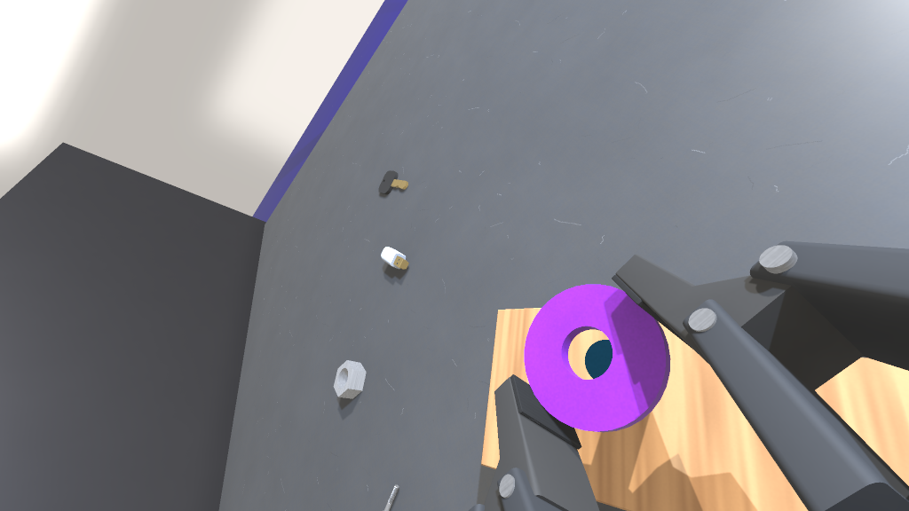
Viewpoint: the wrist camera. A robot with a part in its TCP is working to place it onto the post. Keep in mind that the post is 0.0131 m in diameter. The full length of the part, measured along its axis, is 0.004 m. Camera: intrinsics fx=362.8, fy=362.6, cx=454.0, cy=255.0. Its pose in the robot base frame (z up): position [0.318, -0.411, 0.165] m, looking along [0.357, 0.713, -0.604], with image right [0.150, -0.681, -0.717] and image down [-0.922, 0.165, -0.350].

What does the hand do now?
It's lined up and straight, so guide it straight on.
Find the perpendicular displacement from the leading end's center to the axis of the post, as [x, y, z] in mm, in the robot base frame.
[-0.2, -0.1, 0.0]
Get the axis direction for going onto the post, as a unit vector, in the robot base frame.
[0.00, 0.07, -1.00]
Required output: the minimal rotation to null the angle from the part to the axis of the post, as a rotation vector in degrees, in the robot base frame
[0, 0, 0]
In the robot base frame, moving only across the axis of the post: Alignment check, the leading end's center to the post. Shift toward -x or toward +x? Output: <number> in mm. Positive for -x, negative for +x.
0.2
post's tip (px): [605, 361]
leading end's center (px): [592, 354]
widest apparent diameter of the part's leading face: 145 px
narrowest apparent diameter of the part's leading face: 137 px
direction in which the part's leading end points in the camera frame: [0.67, 0.36, 0.65]
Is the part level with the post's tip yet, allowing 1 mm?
no
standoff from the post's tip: 9.6 mm
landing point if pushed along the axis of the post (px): [605, 360]
